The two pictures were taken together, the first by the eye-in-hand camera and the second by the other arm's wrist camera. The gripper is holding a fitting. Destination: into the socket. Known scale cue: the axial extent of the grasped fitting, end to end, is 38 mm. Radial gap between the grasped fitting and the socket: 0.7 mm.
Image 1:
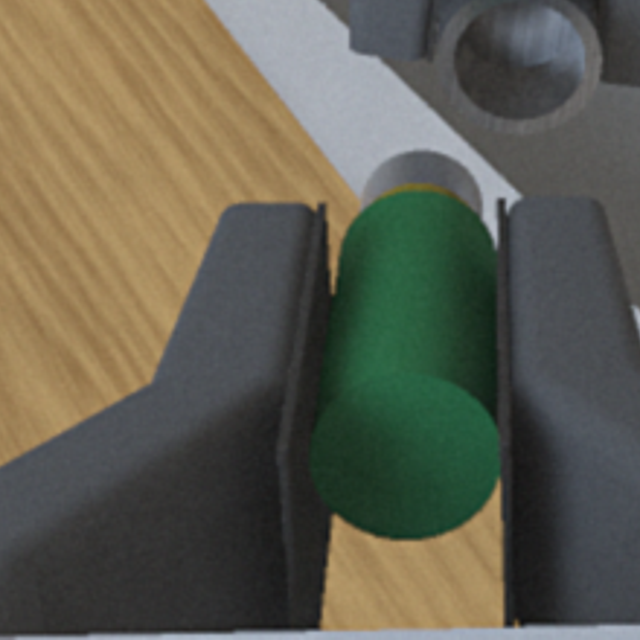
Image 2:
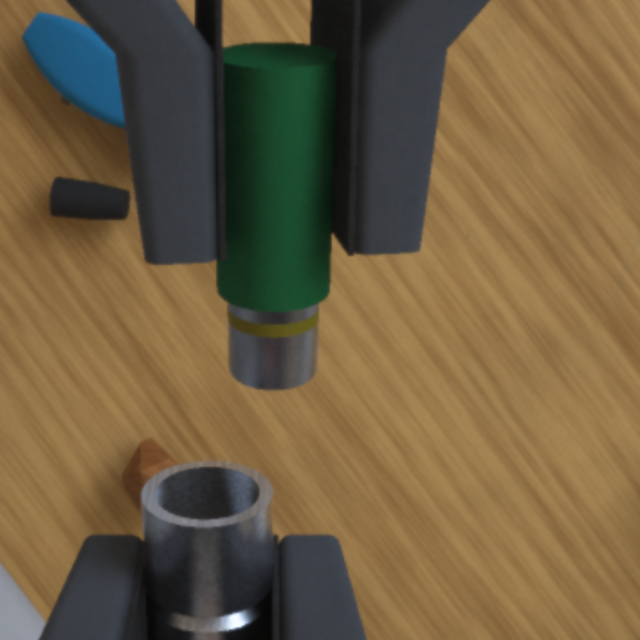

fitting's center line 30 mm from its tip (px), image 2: (274, 124)
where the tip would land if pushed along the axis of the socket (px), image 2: (272, 454)
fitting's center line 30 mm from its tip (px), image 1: (409, 395)
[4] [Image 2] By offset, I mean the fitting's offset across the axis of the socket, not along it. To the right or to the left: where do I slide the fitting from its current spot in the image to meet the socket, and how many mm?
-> To the left, 7.8 mm
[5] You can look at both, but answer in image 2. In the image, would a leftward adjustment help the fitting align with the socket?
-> Yes
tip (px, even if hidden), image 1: (422, 202)
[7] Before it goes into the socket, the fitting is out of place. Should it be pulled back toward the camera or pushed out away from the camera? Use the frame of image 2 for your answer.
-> Pulled back
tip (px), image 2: (272, 370)
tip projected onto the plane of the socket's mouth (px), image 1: (425, 139)
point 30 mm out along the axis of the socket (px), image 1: (526, 240)
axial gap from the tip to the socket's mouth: 11.3 mm
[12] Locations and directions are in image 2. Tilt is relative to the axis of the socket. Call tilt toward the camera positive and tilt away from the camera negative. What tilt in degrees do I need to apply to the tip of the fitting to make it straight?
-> +4°
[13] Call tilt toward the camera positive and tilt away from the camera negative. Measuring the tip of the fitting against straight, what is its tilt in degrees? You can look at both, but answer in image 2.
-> -4°
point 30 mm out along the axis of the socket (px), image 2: (202, 242)
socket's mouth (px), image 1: (519, 61)
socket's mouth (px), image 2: (207, 492)
